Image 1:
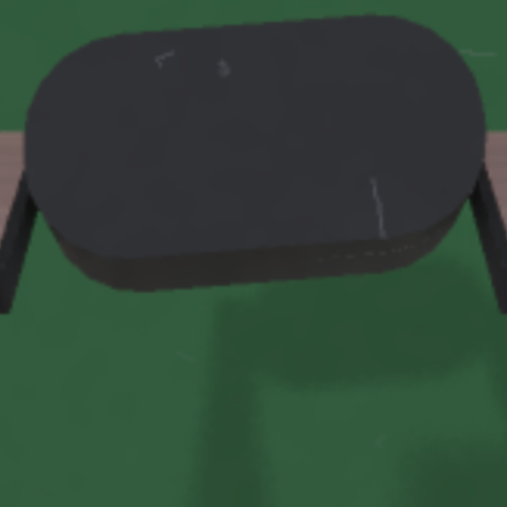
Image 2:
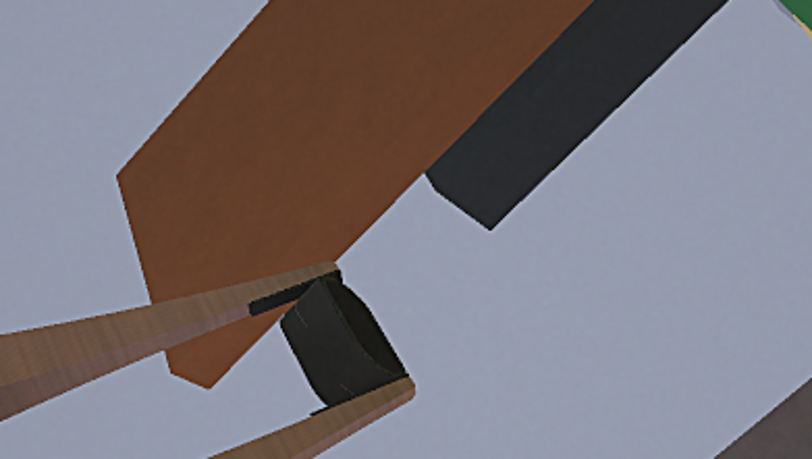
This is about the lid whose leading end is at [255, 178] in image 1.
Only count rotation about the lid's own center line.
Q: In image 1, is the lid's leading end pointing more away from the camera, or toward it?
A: away
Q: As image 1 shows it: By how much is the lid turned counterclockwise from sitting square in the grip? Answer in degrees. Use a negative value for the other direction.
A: 5
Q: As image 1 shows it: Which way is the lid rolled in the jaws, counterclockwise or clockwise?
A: counterclockwise
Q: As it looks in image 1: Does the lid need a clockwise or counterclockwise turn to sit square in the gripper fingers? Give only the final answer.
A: clockwise
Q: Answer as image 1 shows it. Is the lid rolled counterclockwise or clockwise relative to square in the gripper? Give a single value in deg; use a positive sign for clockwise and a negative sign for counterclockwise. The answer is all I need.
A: -5
